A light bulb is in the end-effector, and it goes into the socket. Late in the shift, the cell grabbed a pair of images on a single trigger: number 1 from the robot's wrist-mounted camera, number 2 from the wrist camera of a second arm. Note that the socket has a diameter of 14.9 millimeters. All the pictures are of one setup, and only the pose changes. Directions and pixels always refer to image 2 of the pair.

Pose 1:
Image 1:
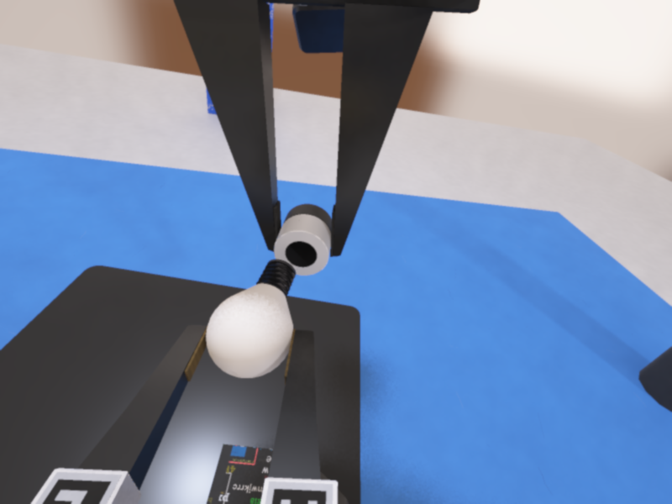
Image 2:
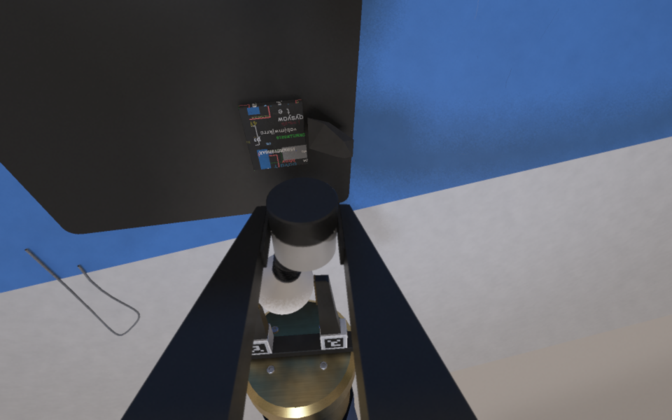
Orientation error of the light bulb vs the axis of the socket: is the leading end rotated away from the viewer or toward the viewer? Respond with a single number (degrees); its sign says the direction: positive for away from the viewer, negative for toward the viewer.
-13.6

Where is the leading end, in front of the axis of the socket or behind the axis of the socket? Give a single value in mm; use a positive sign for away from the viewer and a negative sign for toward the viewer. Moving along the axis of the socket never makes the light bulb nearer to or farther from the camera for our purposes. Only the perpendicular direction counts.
2.7

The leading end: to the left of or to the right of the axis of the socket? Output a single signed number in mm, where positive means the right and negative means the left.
-6.9

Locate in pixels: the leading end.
[289, 256]

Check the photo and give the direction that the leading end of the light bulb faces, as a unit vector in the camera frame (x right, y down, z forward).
[0.22, -0.55, -0.80]

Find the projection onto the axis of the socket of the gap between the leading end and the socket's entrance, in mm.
8.9

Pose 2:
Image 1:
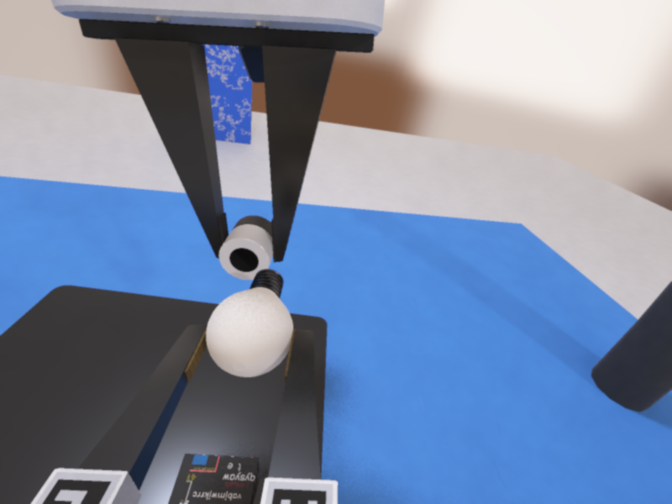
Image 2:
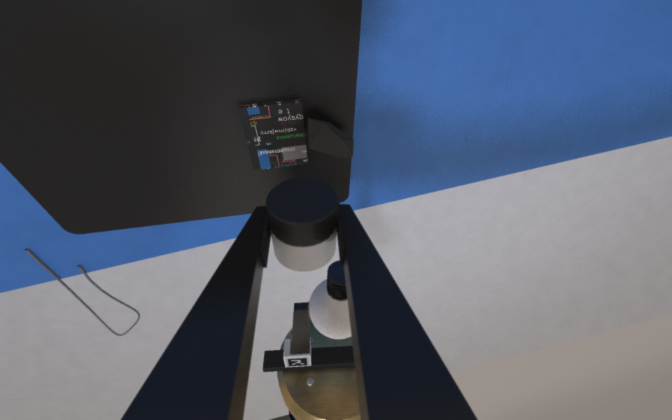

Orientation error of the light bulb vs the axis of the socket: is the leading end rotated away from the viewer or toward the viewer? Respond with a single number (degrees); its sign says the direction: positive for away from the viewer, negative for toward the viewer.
-0.3

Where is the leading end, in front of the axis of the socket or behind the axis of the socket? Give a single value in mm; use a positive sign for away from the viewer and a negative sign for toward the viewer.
-0.4

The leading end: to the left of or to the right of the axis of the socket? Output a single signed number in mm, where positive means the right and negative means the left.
16.3

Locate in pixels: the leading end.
[342, 271]

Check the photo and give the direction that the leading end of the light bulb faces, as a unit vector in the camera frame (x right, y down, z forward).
[0.05, -0.72, -0.69]

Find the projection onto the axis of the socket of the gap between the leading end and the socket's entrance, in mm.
17.1

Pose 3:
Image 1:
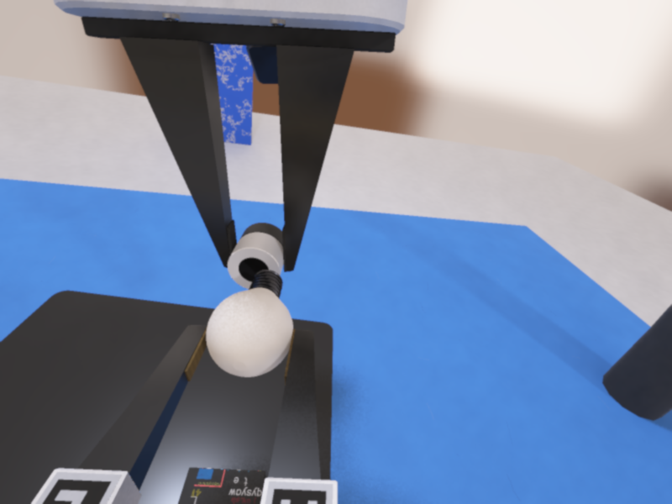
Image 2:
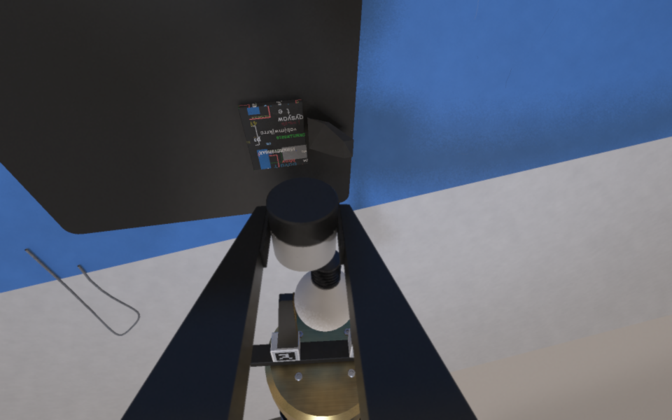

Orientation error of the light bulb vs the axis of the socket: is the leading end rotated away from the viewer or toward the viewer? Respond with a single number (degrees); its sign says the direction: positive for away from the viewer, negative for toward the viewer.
0.7

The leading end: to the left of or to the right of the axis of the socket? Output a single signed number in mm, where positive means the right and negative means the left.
8.8

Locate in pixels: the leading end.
[326, 258]

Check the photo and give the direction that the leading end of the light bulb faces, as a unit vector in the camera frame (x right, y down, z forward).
[0.03, -0.74, -0.68]

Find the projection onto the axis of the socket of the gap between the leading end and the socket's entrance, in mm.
8.2

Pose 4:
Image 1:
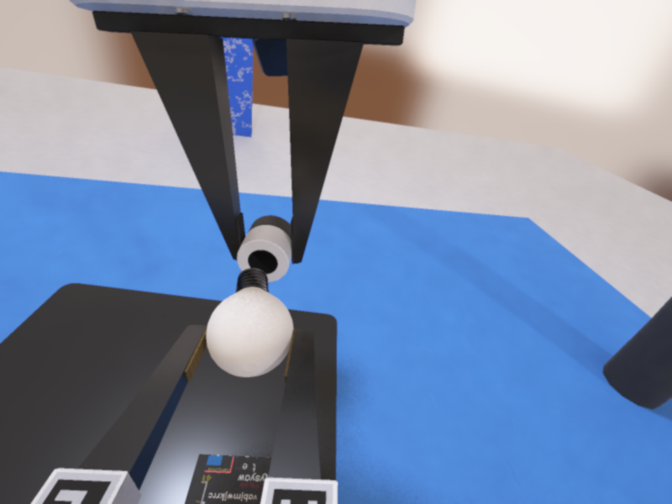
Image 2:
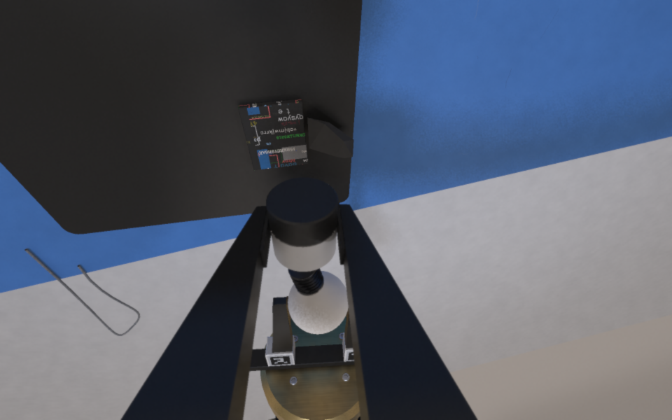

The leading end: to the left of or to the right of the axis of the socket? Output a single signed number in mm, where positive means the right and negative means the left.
-1.8

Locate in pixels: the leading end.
[302, 266]

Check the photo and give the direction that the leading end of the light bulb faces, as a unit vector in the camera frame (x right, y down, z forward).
[-0.18, -0.70, -0.69]

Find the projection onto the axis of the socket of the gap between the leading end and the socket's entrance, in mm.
13.5
